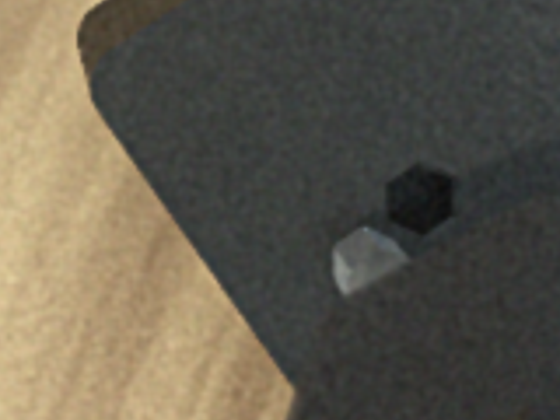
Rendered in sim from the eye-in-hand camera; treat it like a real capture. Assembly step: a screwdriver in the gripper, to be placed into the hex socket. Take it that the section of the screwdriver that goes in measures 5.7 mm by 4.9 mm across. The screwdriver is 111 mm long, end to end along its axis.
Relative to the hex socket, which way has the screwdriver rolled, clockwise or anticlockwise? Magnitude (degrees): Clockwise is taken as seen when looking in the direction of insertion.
0°
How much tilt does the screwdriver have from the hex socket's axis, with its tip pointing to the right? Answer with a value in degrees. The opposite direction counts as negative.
+1
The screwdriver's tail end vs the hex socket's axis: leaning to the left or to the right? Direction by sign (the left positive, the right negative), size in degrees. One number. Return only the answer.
+1
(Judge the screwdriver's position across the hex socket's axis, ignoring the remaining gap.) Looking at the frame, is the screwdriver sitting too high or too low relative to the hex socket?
Too low
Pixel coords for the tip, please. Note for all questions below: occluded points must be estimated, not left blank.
(363, 259)
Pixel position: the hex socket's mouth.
(422, 202)
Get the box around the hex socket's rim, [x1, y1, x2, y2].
[390, 167, 454, 236]
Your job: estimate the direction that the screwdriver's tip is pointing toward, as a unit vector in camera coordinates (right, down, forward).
[-0.26, -0.09, 0.96]
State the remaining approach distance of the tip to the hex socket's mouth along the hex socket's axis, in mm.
3.8 mm
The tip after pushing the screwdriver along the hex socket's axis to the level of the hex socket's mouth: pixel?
(355, 247)
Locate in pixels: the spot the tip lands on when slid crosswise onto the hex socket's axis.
(432, 212)
